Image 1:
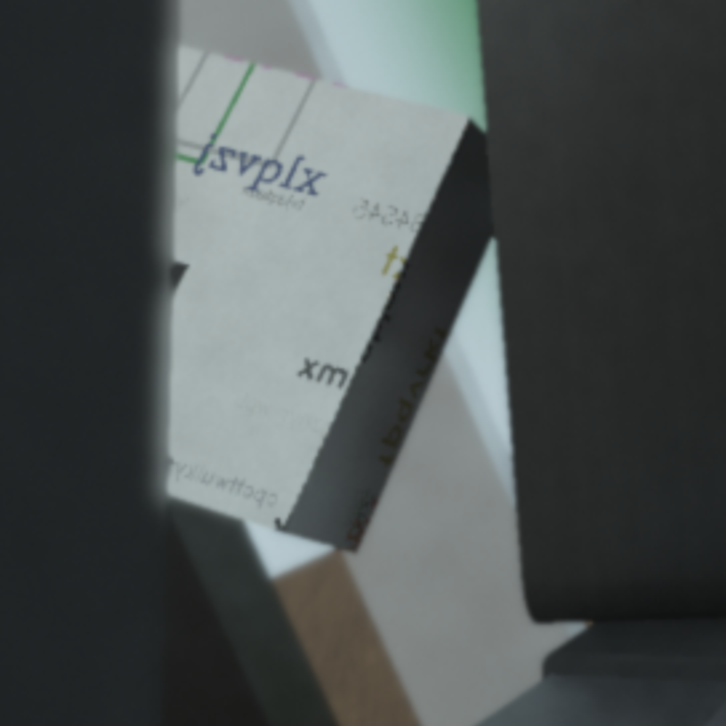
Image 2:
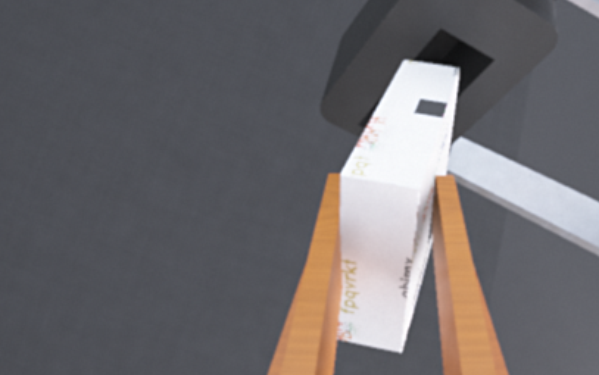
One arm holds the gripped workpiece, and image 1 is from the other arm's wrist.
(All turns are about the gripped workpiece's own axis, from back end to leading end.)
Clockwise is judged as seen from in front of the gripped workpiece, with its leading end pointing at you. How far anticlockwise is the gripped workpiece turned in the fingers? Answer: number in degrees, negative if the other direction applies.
3
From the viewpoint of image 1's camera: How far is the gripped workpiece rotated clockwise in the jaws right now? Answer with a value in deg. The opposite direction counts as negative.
-3
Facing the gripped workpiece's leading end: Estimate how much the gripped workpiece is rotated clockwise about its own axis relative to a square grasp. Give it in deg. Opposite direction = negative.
-3
